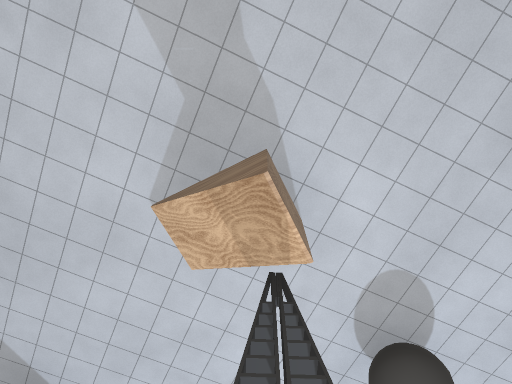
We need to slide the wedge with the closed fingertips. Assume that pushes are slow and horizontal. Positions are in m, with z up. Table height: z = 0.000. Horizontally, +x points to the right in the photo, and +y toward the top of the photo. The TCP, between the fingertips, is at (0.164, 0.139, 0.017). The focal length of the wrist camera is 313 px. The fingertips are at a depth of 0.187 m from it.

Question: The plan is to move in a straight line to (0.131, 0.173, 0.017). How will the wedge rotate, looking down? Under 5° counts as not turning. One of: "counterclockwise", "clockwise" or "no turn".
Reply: clockwise
